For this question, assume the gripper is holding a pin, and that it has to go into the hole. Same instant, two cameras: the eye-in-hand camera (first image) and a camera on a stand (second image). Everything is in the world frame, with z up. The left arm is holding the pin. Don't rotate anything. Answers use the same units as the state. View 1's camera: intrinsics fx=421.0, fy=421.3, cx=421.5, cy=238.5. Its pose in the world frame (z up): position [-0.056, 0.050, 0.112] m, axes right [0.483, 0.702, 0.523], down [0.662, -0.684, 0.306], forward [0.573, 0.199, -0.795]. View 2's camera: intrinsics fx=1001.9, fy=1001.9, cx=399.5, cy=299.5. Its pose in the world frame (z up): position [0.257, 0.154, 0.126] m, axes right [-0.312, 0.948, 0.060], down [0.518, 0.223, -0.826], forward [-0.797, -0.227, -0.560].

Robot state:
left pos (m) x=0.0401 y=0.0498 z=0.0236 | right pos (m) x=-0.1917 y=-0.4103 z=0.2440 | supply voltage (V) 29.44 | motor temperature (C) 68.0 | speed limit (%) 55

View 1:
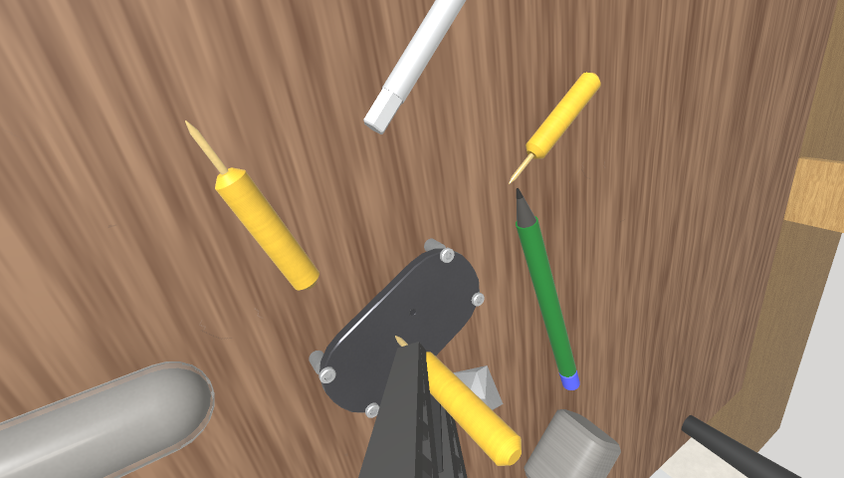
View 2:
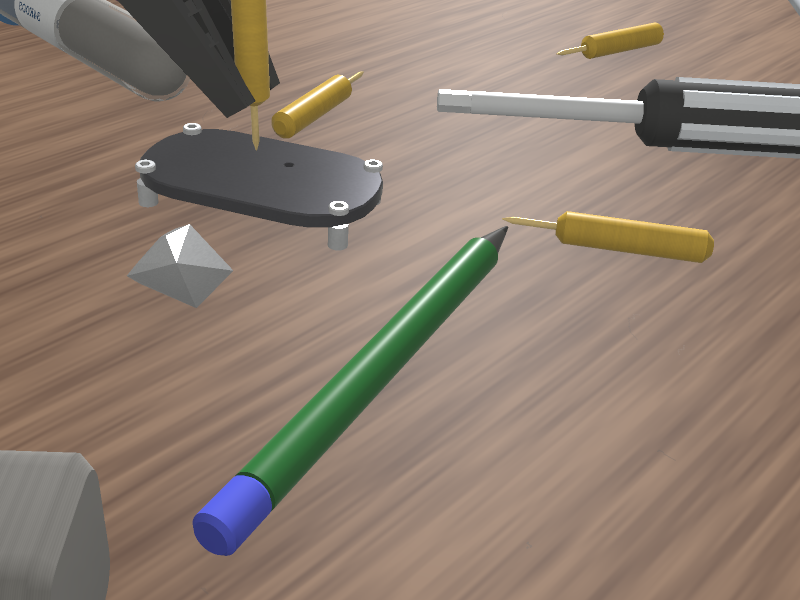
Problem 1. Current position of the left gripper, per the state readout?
x=0.0401 y=0.0498 z=0.0236
